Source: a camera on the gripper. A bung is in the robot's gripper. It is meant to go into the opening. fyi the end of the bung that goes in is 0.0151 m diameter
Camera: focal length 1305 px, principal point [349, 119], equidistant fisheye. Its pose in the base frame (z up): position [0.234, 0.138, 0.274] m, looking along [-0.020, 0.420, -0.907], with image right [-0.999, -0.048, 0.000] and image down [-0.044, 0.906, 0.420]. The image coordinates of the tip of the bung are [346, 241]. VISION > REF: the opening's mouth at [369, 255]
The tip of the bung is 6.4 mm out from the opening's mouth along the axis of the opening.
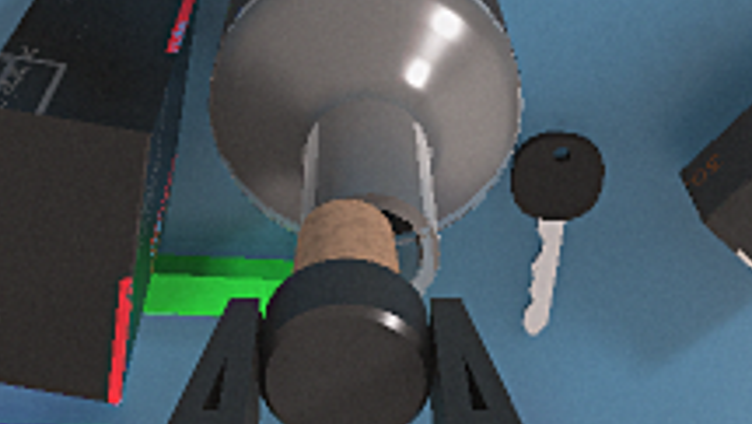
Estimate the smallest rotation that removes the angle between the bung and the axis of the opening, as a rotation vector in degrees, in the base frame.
[0, 0, 0]
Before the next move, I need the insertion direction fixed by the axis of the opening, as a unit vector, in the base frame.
[0.00, 0.00, -1.00]
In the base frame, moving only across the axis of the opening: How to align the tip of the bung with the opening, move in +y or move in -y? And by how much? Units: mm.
+y, 6.0 mm
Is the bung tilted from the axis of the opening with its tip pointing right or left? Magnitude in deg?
0°
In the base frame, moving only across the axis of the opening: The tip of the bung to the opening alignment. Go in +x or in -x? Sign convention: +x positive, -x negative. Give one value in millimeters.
-3.7
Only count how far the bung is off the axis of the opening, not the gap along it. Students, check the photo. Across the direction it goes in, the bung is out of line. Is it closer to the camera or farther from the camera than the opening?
Closer
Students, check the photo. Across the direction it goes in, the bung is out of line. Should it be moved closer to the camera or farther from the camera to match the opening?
Farther
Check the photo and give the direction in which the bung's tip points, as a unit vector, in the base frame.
[0.00, 0.00, -1.00]
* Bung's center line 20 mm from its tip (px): [345, 320]
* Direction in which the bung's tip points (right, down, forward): [0.00, -0.42, 0.91]
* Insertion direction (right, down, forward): [0.00, -0.42, 0.91]
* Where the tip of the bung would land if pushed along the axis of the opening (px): [346, 219]
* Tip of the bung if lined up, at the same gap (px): [370, 278]
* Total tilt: 0°
